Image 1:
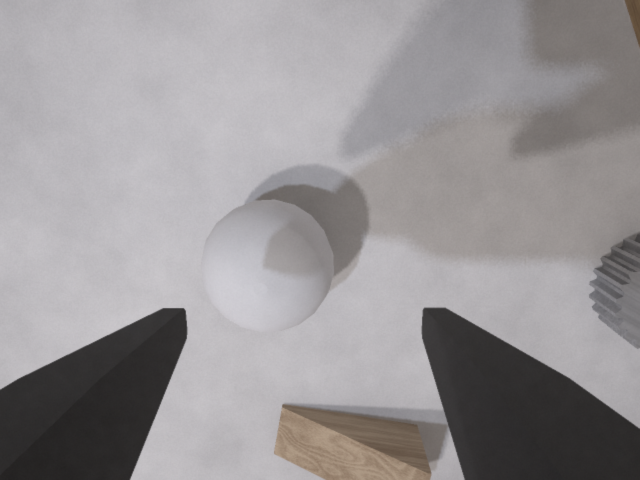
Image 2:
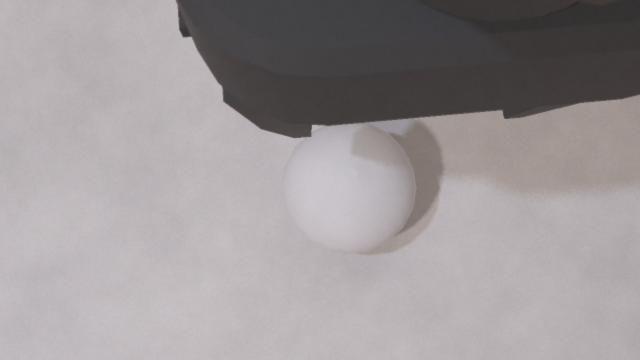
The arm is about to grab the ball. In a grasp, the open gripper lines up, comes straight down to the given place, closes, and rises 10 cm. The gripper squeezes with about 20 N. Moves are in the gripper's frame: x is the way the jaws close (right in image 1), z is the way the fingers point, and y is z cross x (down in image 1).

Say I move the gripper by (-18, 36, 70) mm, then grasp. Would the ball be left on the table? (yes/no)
yes
